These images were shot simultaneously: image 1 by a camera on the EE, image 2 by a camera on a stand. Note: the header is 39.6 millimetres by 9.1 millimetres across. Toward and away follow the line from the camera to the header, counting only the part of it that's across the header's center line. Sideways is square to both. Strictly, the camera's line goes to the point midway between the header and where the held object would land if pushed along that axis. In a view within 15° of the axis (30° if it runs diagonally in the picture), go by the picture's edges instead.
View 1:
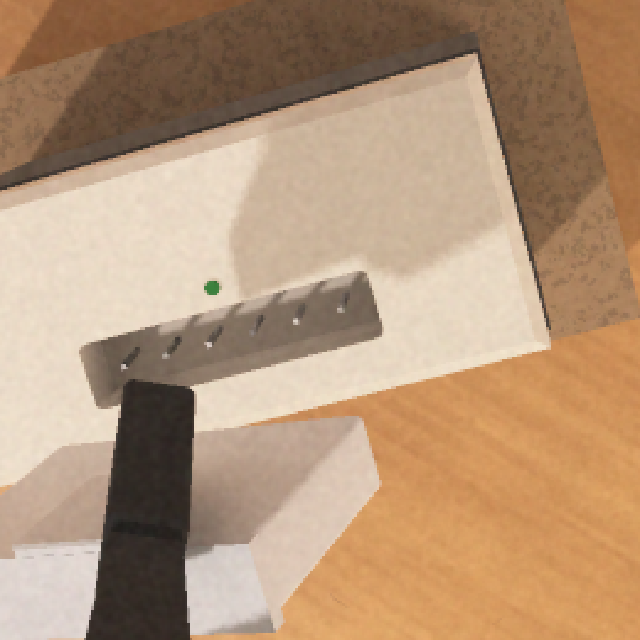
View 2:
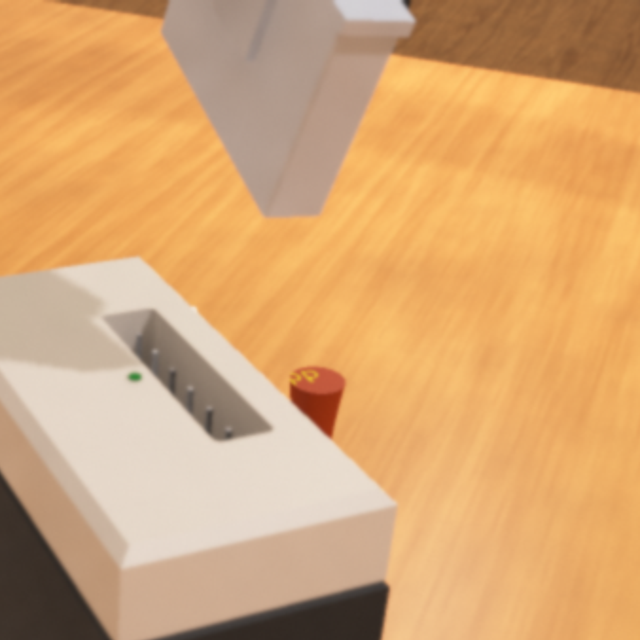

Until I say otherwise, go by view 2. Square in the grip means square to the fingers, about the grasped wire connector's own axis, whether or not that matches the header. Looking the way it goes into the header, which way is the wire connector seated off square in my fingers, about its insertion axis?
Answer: Counterclockwise

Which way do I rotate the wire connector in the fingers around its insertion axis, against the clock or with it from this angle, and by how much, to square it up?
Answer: With the clock, 29°

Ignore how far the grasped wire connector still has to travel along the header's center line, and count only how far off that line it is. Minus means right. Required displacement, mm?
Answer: 5.1 mm

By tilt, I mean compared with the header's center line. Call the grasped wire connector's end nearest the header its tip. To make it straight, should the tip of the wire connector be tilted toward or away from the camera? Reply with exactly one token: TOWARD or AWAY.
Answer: TOWARD

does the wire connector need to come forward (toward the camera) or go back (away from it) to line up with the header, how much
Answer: forward, 4.3 mm

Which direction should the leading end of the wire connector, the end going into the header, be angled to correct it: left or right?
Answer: right

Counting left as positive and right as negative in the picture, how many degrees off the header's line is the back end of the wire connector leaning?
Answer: -13°

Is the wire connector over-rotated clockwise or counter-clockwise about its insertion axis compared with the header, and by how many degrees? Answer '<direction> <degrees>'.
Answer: clockwise 2

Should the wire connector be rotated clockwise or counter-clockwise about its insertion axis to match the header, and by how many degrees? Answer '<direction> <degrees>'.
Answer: counter-clockwise 2
